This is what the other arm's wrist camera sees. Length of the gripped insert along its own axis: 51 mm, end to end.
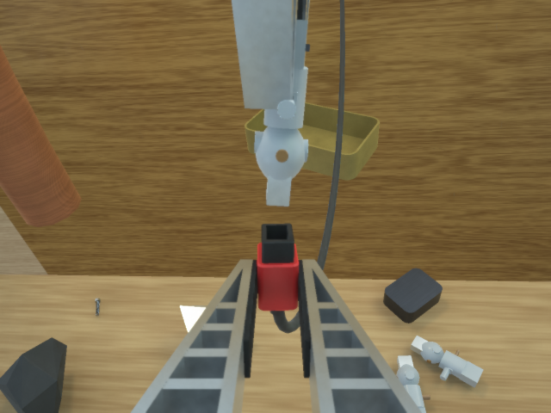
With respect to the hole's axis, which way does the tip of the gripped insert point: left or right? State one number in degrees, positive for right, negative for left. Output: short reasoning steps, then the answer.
Tip at (277, 200)
20 mm back along its center line: (282, 136)
If it were straight, that would be at (277, 136)
The difference has a component of 4.7 px right
At about 3.42 px/mm, that's 4.7 / 3.42 = 1.4 mm
Its back end leans asin(1.4 / 20) = 4° that way, so its tip points left
So: -4

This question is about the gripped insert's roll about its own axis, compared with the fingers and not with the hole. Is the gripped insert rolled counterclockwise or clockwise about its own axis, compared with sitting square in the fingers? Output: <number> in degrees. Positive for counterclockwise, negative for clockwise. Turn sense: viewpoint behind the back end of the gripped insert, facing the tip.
11

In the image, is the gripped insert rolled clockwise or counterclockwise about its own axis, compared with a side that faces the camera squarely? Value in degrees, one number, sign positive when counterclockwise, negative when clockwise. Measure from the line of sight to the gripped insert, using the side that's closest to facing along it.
3

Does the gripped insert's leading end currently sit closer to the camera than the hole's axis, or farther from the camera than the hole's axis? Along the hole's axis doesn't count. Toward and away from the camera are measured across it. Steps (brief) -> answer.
Tip at (277, 200), hole at (277, 232)
Gap along the axis ≈ 12.0 mm
Pushed straight in, it lands at (277, 234)
Its miss has a component of 2.2 px closer to the camera
Scale that way ≈ 1.41 px/mm
Offset = 2.2 / 1.41 = 1.6 mm
So: closer
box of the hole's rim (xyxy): [266, 225, 289, 239]
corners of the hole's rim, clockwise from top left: (266, 225), (287, 225), (289, 239), (266, 239)
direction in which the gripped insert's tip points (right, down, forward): [-0.07, 0.92, 0.38]
